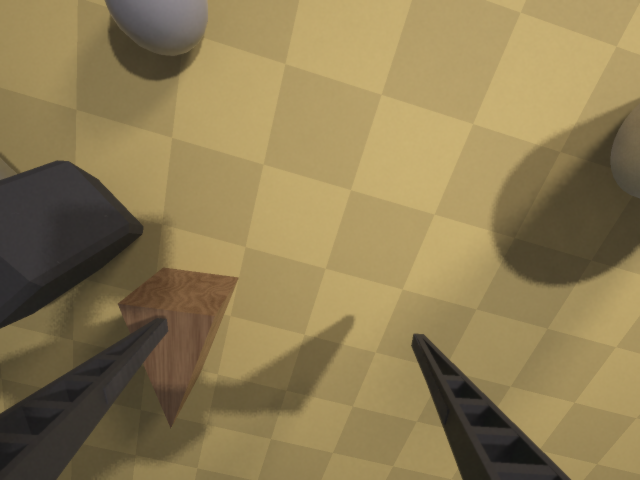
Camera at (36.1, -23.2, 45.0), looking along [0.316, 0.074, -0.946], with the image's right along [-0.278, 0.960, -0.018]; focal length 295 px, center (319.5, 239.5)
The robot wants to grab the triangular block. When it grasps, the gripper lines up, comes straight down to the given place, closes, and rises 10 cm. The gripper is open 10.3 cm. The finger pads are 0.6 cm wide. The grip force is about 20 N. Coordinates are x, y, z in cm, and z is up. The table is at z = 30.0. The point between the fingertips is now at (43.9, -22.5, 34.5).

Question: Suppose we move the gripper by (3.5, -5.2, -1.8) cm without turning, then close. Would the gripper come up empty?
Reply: No

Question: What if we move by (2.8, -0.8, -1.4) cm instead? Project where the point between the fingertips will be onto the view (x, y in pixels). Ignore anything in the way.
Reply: (263, 356)

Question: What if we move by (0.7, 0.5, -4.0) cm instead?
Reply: (303, 299)

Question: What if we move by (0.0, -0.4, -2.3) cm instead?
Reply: (286, 301)

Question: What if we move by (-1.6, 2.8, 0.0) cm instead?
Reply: (365, 317)

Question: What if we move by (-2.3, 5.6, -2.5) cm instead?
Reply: (417, 290)

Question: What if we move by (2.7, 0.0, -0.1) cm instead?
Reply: (275, 378)
